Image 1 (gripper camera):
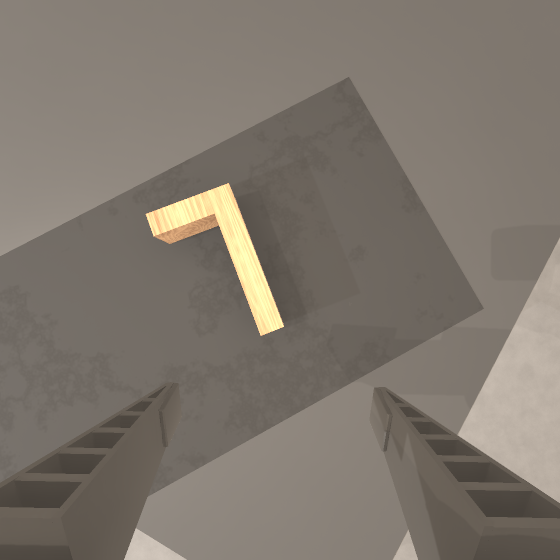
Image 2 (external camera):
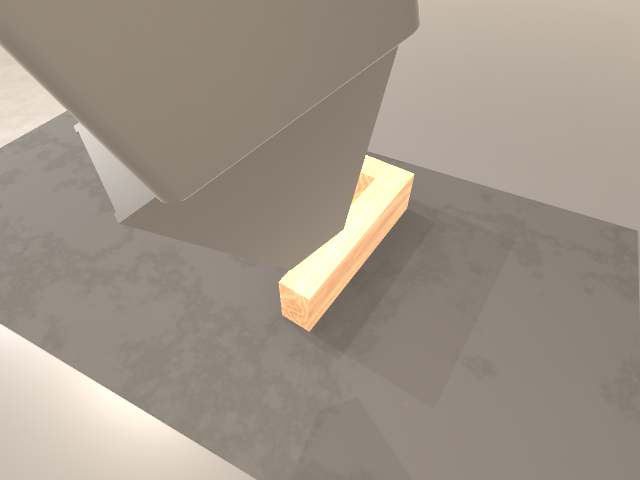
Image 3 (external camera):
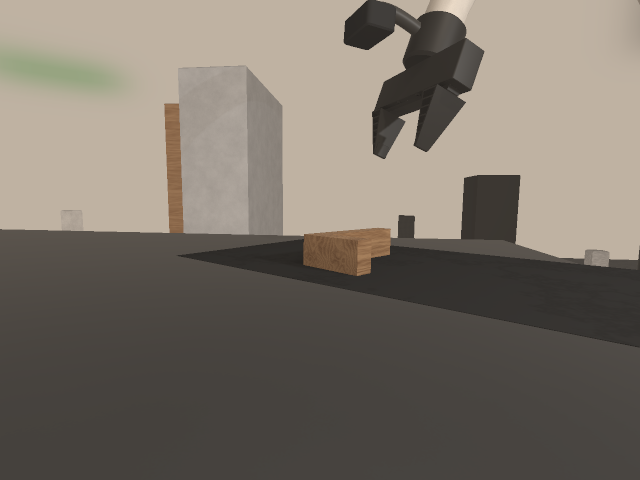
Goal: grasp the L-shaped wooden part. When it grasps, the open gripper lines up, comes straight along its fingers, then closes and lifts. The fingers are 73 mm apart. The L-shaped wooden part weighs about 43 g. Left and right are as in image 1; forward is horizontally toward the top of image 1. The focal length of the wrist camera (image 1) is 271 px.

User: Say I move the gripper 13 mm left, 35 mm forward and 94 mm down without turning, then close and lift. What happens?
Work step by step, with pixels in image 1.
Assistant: Open fingertips: [210, 303] and [309, 305]
Their height above the table: 14 mm
Way in: clear.
The fingers overlap it by 17 mm from their tips.
Width at the pads: 24 mm
Once gripped, the pads press on it head-on.
Weight: about 43 g
Center of mass: [229, 248]
The pads can hold that.
Answer: It's held firmly, and lifts cleanly.

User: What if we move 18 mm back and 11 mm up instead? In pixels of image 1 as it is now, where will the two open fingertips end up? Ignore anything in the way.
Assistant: [167, 467] and [383, 471]

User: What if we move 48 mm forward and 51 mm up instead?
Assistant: [95, 255] and [451, 264]

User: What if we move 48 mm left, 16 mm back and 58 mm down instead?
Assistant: [134, 390] and [258, 393]

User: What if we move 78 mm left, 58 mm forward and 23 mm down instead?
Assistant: [36, 258] and [189, 262]

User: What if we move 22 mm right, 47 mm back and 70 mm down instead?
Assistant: [253, 433] and [369, 436]

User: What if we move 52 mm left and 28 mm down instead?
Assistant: [94, 378] and [244, 381]

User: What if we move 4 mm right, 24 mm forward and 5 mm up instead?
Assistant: [187, 339] and [383, 343]
